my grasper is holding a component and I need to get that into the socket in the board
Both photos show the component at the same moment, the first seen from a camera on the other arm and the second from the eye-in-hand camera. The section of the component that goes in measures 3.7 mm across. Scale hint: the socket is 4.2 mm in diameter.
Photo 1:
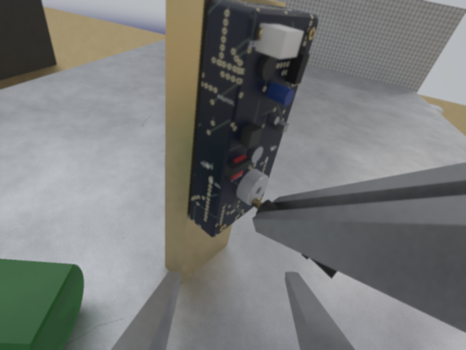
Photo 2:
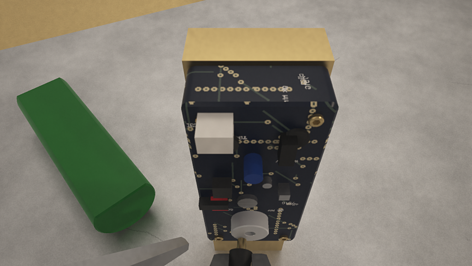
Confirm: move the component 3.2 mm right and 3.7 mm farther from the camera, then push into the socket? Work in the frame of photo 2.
No. That move goes the wrong way. Tilt the component's tail end 5.1° right, pivoting on its tip. Move the component 3.2 mm right and 3.7 mm closer to the camera. Then slide it straight in.

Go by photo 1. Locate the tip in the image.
[253, 201]

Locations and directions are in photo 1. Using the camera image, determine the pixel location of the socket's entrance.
[258, 190]

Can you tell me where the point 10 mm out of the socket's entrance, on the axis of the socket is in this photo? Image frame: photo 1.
[277, 203]

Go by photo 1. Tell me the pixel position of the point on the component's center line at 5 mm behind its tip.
[262, 207]

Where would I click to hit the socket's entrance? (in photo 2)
[249, 233]

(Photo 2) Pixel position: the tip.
[242, 239]

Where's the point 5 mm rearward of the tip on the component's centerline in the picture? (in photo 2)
[241, 251]

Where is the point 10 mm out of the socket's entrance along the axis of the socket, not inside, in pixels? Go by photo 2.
[250, 259]

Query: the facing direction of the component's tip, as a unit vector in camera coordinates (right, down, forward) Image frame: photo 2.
[0.09, -0.76, 0.64]

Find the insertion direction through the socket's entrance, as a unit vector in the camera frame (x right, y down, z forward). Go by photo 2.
[0.00, -0.77, 0.64]

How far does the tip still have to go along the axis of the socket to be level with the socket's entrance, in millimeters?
0.7 mm

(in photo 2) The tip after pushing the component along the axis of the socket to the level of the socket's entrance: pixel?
[242, 237]

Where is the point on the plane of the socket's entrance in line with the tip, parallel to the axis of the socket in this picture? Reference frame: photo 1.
[252, 200]
